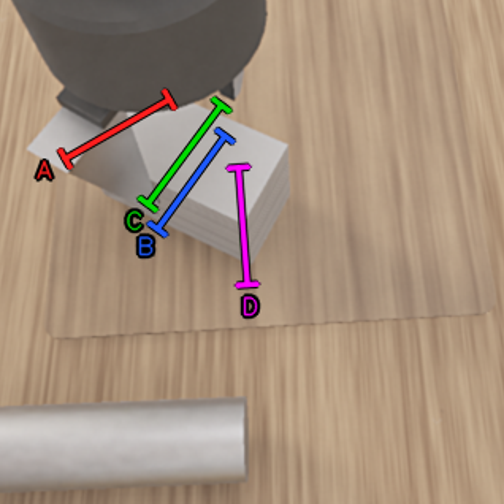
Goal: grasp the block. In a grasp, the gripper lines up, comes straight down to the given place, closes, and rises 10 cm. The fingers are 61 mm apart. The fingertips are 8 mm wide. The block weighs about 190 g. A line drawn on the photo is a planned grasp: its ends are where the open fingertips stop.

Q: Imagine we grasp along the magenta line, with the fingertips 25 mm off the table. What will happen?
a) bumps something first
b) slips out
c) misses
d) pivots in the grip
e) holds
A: a
